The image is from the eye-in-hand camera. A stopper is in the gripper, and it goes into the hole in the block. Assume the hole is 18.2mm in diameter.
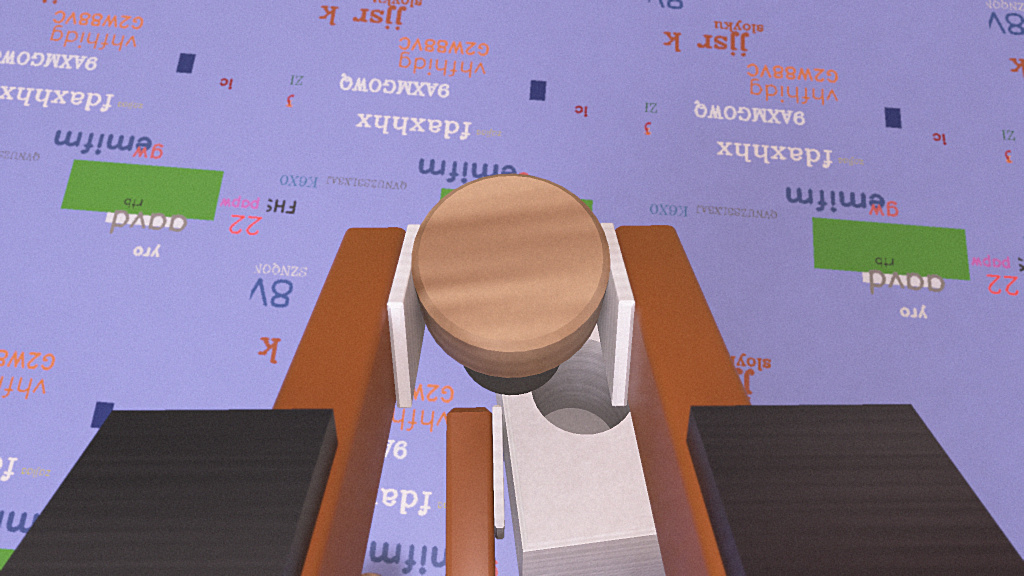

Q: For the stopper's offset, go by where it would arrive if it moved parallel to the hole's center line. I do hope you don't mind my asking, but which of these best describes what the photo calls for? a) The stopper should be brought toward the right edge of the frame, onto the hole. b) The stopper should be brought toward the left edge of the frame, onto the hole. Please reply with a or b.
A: a

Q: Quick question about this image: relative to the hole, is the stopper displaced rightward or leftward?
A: It's displaced leftward.

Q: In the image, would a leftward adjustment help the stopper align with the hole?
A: No

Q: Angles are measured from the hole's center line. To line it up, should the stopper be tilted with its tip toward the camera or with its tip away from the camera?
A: Tilt it 8° with its tip toward the camera.

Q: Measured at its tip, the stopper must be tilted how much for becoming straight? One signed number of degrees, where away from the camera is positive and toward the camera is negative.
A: -8°
